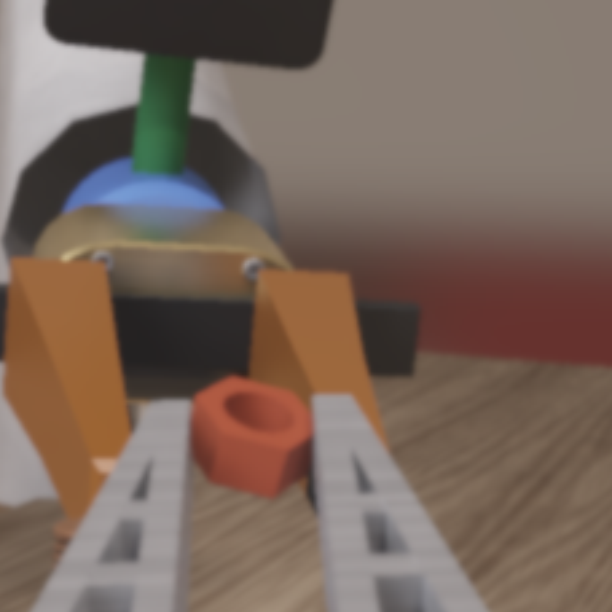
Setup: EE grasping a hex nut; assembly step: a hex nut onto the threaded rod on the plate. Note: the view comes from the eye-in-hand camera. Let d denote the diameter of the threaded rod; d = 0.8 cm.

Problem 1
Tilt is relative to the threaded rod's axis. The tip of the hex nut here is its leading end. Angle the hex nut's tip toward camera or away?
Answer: toward
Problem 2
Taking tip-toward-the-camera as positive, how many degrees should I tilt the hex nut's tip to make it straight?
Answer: 22 degrees
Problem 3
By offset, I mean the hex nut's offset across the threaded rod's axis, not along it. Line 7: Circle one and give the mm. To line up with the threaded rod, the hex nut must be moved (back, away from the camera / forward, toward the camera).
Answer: Back, away from the camera, 8.1 mm
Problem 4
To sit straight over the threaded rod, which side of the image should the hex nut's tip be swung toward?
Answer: Right
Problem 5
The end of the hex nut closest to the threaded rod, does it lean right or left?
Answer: It leans left.
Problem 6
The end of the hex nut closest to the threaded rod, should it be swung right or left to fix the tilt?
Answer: It should be swung right.
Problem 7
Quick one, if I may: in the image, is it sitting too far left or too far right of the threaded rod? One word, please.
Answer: right
